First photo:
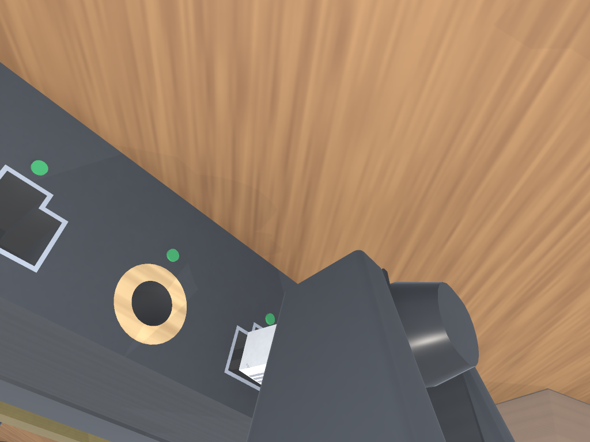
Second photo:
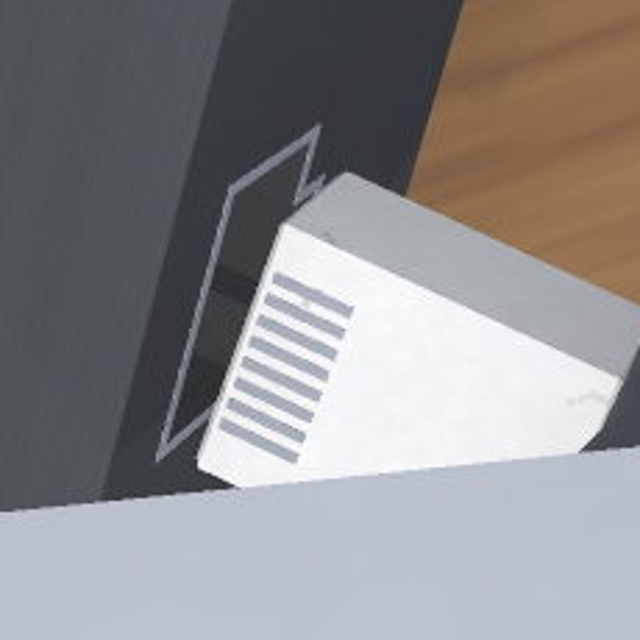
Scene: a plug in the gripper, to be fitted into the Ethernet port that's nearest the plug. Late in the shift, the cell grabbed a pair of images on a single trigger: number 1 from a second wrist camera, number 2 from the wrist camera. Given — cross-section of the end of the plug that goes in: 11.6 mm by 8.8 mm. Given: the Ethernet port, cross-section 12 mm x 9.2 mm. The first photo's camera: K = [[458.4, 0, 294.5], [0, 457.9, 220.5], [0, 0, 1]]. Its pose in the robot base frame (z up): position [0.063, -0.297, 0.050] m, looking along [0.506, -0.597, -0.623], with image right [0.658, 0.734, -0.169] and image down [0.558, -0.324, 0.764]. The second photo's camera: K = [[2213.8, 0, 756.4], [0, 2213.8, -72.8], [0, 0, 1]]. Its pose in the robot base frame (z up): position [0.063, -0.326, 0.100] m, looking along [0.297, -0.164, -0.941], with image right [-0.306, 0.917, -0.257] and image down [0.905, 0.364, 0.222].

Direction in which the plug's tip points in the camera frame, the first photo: [-0.78, 0.34, 0.53]
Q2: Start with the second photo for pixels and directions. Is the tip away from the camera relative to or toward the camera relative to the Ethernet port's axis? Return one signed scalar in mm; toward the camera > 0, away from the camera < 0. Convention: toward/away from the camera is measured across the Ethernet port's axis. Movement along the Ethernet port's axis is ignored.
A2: +0.6
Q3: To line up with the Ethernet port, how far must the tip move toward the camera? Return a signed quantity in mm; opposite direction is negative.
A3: -0.6
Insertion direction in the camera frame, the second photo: [-0.92, -0.36, 0.16]
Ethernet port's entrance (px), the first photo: (259, 364)
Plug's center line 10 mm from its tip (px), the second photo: (484, 415)
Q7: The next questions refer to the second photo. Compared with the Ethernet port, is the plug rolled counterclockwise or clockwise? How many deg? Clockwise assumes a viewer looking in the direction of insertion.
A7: Clockwise, 2°
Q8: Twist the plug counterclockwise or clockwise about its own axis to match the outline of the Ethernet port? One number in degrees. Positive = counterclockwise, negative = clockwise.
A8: +2
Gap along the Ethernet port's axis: 1.8 mm
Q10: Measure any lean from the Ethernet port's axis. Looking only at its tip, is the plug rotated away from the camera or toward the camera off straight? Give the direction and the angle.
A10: Toward the camera, 5°
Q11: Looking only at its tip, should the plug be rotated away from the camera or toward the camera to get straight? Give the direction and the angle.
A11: Away from the camera, 5°
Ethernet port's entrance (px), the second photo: (239, 289)
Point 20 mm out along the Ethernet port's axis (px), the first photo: (355, 345)
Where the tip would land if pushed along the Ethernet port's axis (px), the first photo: (258, 368)
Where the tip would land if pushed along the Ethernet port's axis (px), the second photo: (231, 297)
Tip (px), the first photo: (265, 367)
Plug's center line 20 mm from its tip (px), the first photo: (370, 343)
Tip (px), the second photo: (268, 314)
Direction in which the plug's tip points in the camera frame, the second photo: [-0.91, -0.40, 0.09]
